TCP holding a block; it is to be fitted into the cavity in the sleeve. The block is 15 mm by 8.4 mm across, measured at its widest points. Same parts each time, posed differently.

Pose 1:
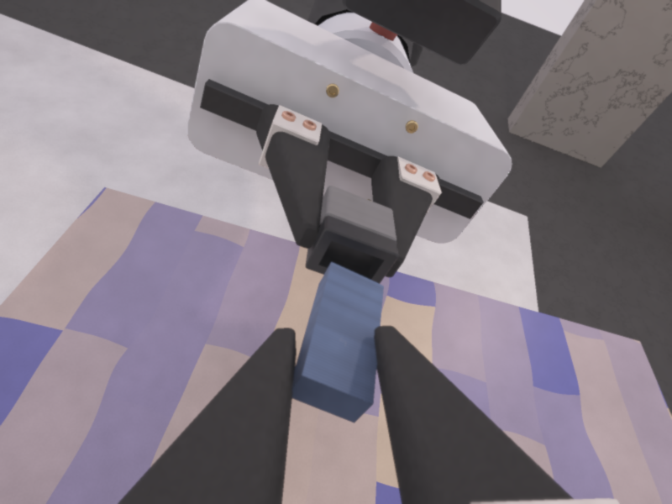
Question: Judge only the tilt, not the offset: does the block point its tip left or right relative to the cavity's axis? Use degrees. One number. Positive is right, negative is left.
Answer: 7

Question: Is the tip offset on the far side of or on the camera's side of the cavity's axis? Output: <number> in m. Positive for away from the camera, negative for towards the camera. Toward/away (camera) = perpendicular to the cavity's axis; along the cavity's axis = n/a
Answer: 0.000

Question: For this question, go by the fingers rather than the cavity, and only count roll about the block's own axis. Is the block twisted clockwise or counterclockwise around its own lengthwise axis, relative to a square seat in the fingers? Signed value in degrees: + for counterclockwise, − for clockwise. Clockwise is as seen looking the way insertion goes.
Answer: -24

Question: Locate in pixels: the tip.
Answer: (350, 284)

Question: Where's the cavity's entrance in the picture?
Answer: (351, 262)

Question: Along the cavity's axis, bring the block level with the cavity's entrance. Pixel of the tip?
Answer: (351, 262)

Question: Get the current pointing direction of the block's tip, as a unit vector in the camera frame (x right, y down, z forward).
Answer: [0.15, -0.60, 0.79]

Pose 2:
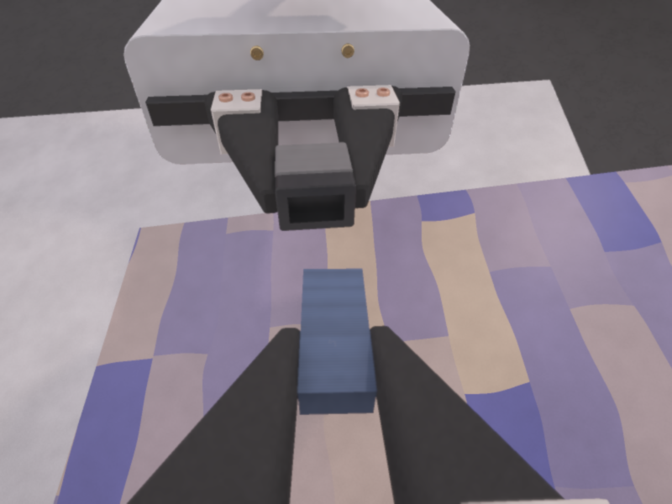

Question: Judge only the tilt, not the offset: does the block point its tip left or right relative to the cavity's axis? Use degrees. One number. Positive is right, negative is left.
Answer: 4

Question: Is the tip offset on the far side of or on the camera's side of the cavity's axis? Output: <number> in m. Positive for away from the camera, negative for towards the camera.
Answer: 0.007

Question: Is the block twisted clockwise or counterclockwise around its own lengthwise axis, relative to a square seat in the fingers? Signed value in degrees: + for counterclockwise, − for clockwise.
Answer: -1

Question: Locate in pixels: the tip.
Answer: (332, 280)

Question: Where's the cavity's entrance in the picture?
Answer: (316, 209)

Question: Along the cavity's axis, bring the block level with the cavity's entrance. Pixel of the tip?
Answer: (325, 227)

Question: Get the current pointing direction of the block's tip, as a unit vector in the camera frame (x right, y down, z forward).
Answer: [-0.03, -0.66, 0.75]

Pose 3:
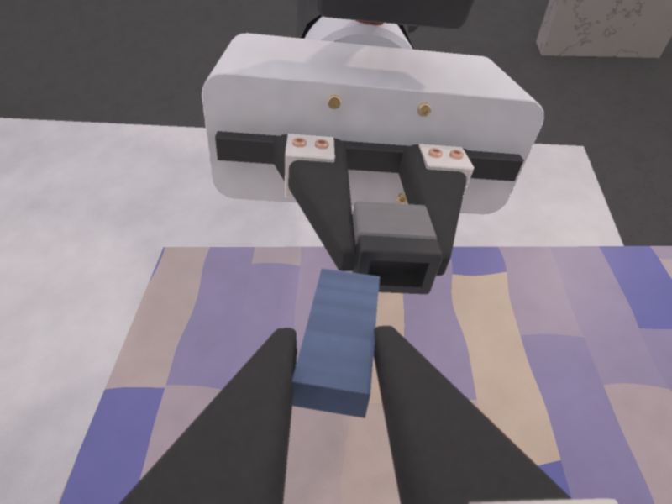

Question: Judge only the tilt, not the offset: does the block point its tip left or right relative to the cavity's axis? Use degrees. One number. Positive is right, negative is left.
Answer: 9

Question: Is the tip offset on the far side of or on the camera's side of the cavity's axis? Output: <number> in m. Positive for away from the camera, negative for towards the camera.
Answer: -0.003

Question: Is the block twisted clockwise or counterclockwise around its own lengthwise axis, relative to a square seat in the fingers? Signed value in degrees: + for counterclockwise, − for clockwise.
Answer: -4

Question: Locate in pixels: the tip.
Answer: (348, 284)

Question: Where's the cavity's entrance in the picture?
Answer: (396, 274)

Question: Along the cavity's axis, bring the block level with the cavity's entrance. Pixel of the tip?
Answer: (347, 272)

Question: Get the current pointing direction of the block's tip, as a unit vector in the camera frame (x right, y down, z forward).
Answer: [0.14, -0.60, 0.79]

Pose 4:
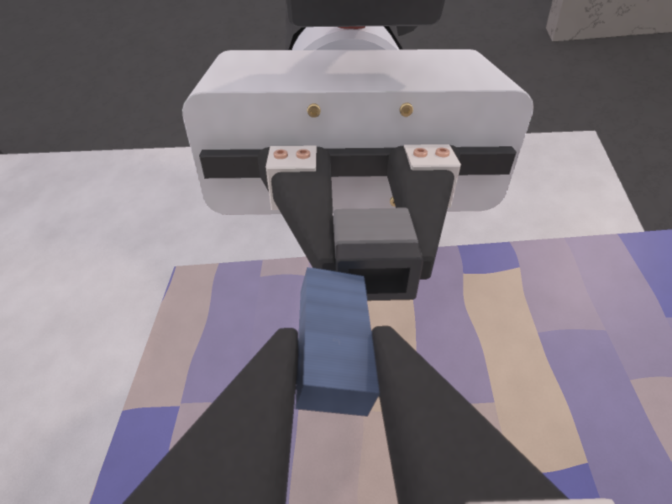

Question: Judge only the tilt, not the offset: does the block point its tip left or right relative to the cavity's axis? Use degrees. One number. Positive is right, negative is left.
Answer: -1

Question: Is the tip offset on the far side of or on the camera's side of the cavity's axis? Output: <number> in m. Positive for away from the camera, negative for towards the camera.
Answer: -0.001

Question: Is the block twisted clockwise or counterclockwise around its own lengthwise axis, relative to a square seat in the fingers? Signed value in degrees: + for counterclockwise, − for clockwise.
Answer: -14

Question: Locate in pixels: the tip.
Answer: (331, 283)

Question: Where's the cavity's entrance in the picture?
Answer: (378, 281)

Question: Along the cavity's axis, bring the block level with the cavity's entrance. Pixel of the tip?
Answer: (331, 281)

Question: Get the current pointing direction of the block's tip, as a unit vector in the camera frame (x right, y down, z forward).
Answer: [-0.04, -0.61, 0.79]

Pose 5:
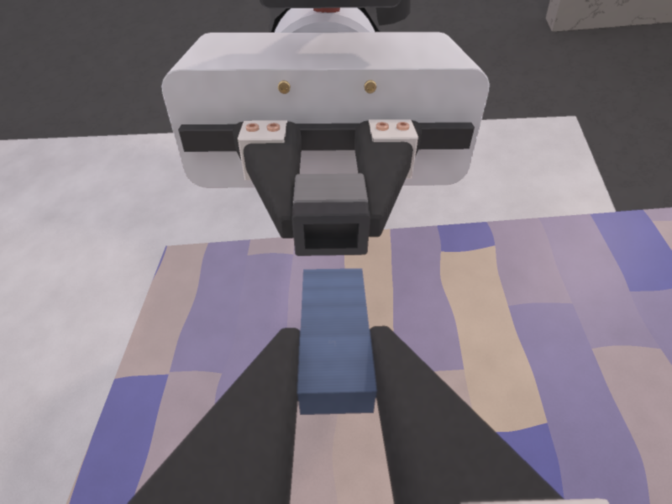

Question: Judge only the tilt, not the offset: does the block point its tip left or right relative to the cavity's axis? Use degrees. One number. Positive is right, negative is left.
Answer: 0

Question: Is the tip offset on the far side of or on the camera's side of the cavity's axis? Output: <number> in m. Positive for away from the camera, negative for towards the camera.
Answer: 0.000

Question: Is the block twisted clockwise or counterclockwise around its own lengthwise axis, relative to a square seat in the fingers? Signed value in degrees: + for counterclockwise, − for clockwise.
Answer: 0

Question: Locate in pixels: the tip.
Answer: (332, 280)

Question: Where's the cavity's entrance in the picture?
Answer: (331, 236)

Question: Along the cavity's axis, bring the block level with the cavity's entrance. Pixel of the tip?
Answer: (331, 236)

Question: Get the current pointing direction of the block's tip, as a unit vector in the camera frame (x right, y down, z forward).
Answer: [-0.03, -0.66, 0.75]
